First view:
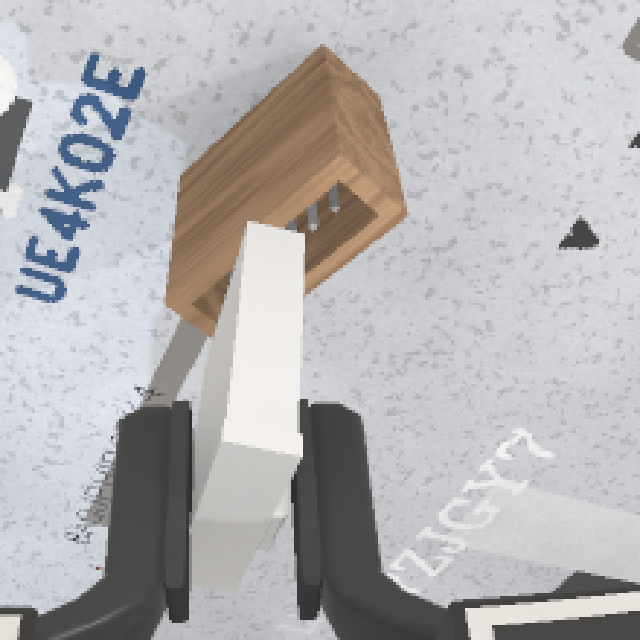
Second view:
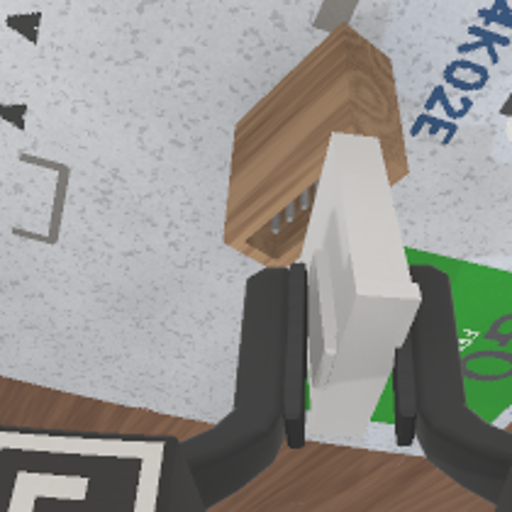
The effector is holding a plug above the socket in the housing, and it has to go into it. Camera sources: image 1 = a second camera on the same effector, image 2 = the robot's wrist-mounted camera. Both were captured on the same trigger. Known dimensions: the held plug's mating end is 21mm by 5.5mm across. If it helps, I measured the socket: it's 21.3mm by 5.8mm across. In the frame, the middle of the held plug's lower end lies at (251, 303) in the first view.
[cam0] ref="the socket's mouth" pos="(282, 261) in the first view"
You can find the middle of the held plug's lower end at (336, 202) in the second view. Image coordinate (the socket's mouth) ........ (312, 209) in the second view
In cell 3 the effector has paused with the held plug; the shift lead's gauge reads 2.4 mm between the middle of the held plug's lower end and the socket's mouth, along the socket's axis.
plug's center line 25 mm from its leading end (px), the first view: (230, 512)
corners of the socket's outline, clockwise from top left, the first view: (190, 304), (339, 180), (380, 215), (231, 333)
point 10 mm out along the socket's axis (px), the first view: (284, 327)
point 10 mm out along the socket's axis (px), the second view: (312, 268)
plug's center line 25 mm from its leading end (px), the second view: (358, 363)
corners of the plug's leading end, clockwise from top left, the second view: (331, 130), (377, 136), (339, 264), (299, 261)
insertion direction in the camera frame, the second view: [-0.02, -0.67, 0.75]
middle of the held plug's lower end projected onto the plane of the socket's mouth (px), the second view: (335, 189)
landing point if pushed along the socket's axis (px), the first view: (251, 288)
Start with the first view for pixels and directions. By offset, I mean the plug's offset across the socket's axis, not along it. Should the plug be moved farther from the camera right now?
No
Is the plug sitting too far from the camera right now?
Yes
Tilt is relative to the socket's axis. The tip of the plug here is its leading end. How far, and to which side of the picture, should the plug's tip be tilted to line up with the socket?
3.5° to the left
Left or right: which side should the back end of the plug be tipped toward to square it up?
Right
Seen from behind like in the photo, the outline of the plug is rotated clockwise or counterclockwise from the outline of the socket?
counterclockwise
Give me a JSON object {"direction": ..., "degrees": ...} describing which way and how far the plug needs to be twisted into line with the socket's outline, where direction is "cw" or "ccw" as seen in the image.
{"direction": "cw", "degrees": 30.4}
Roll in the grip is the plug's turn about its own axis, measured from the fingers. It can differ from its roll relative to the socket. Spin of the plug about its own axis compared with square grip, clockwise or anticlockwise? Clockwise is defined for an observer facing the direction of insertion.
clockwise
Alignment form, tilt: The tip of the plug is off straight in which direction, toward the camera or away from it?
The tip is off straight by 3.8° toward the camera.
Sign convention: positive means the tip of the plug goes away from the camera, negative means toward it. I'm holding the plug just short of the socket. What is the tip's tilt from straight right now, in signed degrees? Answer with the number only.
-3.8
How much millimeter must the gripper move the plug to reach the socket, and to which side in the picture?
3.1 mm to the right
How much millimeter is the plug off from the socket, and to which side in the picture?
3.1 mm to the left
